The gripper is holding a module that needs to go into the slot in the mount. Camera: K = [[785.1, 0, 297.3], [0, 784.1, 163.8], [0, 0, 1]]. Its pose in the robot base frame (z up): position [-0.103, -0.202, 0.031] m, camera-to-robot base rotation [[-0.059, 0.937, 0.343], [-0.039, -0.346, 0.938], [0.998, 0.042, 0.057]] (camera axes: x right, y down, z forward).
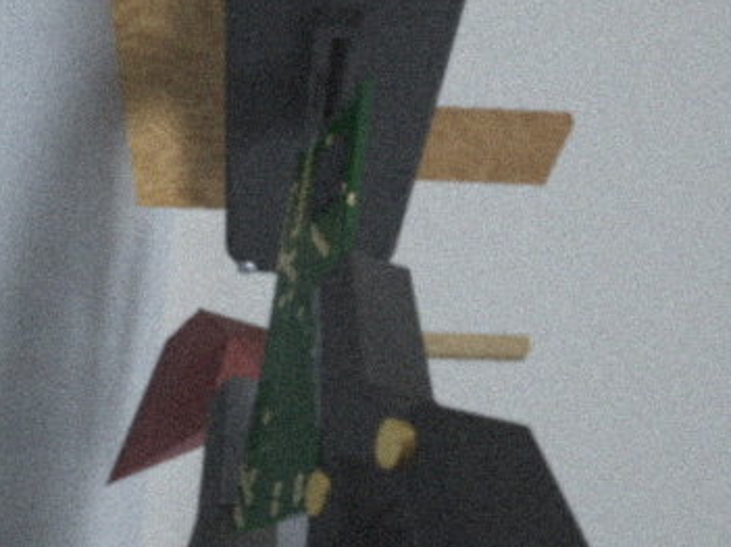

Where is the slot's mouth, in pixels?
x=332, y=95
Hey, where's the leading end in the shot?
x=332, y=117
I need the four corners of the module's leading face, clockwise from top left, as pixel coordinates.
x=364, y=77, x=372, y=80, x=305, y=152, x=298, y=149
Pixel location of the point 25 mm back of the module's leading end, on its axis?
x=315, y=233
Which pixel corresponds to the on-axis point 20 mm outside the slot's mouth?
x=336, y=176
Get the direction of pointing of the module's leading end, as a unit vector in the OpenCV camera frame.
[0.14, -0.81, 0.57]
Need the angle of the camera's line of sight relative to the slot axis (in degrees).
43
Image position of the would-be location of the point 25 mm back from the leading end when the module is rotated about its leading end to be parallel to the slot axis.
x=338, y=225
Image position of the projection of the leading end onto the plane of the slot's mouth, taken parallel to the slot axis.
x=332, y=101
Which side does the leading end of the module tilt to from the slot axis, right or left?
right
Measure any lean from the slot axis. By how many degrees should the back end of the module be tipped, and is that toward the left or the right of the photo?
9°, toward the right.
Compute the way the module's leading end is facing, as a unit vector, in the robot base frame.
[-0.57, 0.81, 0.14]
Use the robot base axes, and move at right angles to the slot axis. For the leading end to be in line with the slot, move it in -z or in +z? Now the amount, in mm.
0.1 mm -z
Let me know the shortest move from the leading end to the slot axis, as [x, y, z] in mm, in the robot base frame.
[-1.3, -0.7, -0.1]
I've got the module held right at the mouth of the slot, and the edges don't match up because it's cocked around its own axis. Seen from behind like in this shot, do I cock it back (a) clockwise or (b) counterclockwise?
b
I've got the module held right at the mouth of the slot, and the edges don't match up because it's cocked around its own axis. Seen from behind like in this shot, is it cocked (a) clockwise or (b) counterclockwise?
a
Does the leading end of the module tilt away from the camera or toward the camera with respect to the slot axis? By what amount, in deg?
6 degrees toward
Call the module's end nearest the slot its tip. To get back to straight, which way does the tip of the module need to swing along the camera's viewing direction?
Away from the camera
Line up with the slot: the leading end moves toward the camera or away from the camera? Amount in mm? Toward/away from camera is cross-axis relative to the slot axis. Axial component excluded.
1.4 mm toward
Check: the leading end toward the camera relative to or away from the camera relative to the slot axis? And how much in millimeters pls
1.4 mm away
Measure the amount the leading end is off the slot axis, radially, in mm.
1.4
